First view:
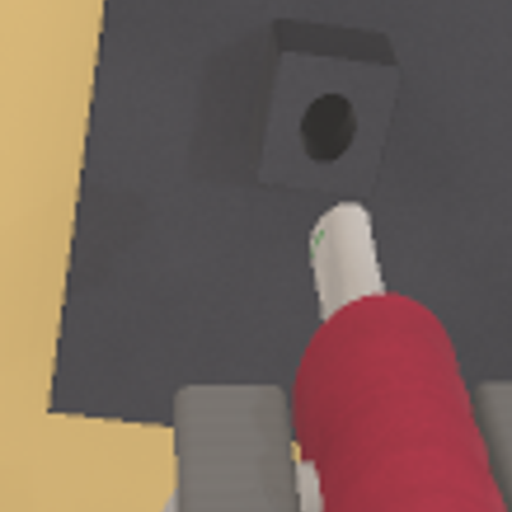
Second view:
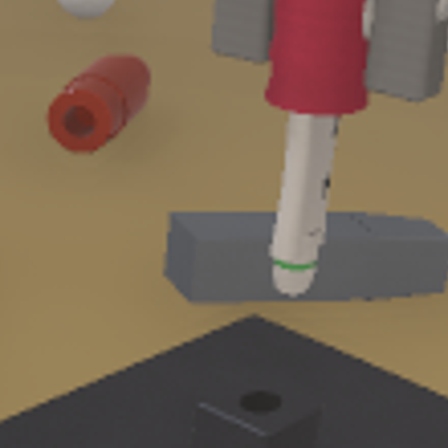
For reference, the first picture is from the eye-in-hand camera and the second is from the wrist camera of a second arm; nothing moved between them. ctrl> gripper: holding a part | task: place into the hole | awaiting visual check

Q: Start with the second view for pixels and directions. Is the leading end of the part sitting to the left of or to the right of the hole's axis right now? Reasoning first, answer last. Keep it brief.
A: Tip at (291, 287), hole at (260, 402)
Gap along the axis ≈ 17.8 mm
Pushed straight in, it lands at (274, 396)
Its miss has a component of 13.1 px to the right
Scale that way ≈ 6.61 px/mm
Offset = 13.1 / 6.61 = 2.0 mm
=> Right
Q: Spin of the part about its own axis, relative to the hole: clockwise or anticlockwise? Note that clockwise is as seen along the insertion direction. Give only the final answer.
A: Anticlockwise
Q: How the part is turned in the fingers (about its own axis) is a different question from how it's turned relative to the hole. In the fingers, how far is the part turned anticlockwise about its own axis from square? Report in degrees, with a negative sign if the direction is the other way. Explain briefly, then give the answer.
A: Across its tip, its midline runs from (278, 283) to (304, 291)
Square in the fingers, that would run from (278, 283) to (304, 291)
So it's rolled about 0°
=> 0
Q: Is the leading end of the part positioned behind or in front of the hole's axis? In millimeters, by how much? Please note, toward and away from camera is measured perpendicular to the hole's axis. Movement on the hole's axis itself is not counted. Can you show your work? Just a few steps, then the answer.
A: The second view: tip at (291, 287), hole at (260, 402)
The first view: tip at (337, 235), hole at (327, 128)
Let g be the gap along the axis, d the offset away from the second view's camera, and s the offset to the right in the second view
s ≈ 2.0 mm
In the second view it looks 17.3 mm out along the axis: 0.9 g + 0.44 d = 17.3
In the first view it looks 10.3 mm out along the axis: 0.42 g + 0.9 d + 0.1 s = 10.3
Solving: g = 17.8 mm, d = 2.9 mm
=> 2.9 mm behind
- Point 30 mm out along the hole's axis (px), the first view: (362, 265)
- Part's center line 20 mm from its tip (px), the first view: (362, 344)
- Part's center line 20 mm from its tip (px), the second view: (309, 157)
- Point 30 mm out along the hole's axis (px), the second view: (288, 213)
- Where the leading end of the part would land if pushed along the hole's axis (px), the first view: (319, 157)
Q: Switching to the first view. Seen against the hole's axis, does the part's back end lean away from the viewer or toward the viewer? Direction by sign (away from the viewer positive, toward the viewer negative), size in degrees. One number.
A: 0
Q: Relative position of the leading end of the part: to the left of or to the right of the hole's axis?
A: Left
